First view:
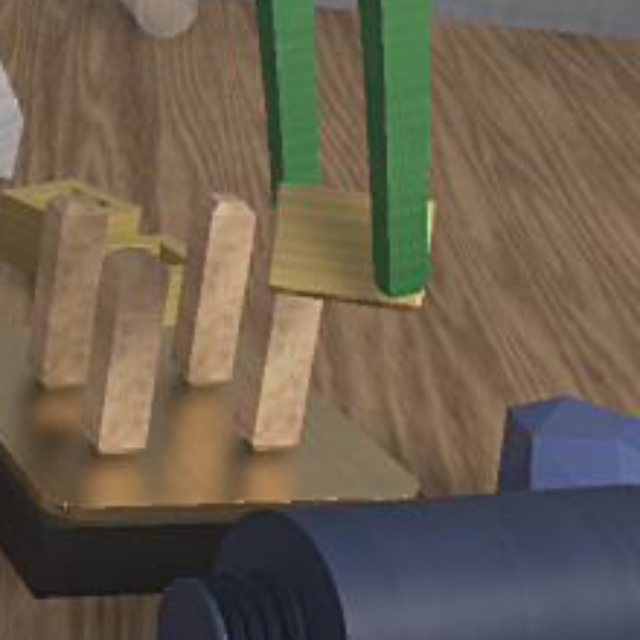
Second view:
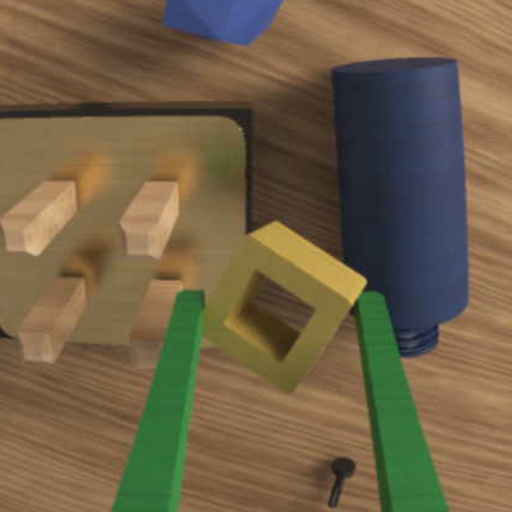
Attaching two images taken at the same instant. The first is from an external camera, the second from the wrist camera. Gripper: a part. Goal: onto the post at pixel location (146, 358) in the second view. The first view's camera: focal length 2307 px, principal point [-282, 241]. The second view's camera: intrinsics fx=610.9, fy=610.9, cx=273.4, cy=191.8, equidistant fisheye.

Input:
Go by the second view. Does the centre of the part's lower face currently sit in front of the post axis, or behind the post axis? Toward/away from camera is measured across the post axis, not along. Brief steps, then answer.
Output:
The second view: leading end at [293, 294], post at [146, 358]
The first view: leading end at [339, 299], post at [138, 252]
Let g be the gap along the axis, d the offset away from the second view's camera, and s the offset to the right in the second view
s ≈ 25.1 mm
In the second view it looks -18.3 mm out along the axis: 0.56 g + 0.82 d - 0.15 s = -18.3
In the first view it looks -2.5 mm out along the axis: 0.95 g - 0.09 d - 0.31 s = -2.5
Solving: g = 3.6 mm, d = -20.2 mm
Answer: in front
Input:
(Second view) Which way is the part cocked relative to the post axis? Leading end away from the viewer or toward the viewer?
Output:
away
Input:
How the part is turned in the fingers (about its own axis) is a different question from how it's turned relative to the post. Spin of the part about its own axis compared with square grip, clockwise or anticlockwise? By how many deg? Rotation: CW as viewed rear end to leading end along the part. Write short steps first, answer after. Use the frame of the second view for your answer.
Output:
Across its leading end, its midline runs from [248, 263] to [339, 324]
Square in the fingers, that would run from [242, 288] to [347, 299]
So it's rolled about 29° clockwise
Answer: clockwise, 29°
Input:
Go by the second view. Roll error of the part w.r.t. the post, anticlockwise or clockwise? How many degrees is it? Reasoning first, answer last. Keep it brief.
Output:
Across its leading end, its midline runs from [248, 263] to [339, 324]
Matched to the post, that would run from [242, 287] to [347, 300]
So it's rolled about 28° clockwise
Answer: clockwise, 28°
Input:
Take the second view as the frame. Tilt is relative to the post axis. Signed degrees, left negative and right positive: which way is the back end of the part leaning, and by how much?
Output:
-21°
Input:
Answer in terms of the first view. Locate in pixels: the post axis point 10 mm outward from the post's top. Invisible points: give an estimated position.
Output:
[148, 185]
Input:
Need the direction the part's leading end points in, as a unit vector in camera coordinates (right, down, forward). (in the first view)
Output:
[-0.15, 0.99, -0.03]
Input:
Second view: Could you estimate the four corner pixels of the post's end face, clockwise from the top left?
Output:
[136, 349], [156, 349], [157, 366], [137, 366]
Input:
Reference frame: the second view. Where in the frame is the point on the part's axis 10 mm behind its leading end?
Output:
[275, 310]
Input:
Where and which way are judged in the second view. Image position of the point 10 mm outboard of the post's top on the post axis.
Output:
[137, 386]
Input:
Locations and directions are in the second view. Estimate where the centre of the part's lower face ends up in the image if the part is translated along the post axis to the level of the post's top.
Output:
[292, 285]
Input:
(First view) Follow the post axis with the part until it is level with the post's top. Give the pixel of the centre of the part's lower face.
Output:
[334, 325]
